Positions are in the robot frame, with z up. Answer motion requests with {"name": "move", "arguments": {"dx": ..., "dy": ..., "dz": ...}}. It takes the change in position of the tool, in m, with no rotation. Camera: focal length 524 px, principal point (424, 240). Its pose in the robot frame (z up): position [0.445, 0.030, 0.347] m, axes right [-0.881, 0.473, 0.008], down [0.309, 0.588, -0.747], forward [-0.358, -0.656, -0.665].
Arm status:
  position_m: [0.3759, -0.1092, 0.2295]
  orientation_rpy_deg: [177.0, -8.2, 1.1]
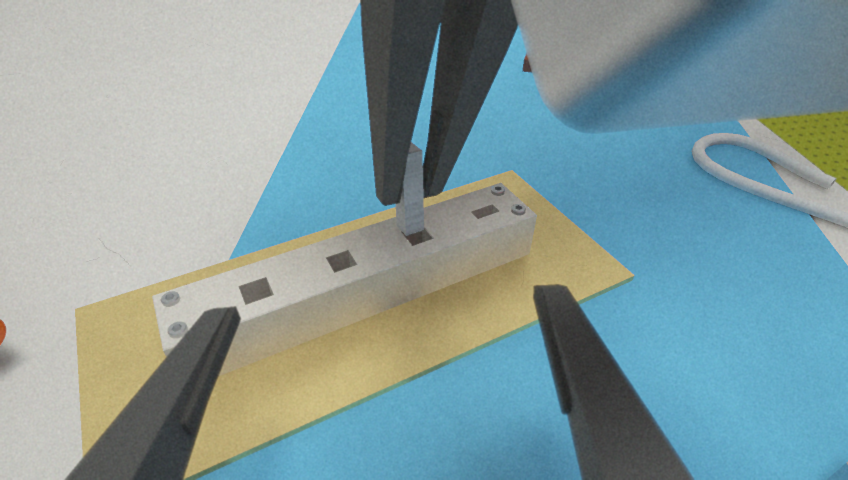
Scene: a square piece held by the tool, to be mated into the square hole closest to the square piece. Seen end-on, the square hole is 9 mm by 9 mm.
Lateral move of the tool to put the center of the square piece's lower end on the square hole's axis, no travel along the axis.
{"name": "move", "arguments": {"dx": -0.0017, "dy": 0.0026, "dz": 0.0000}}
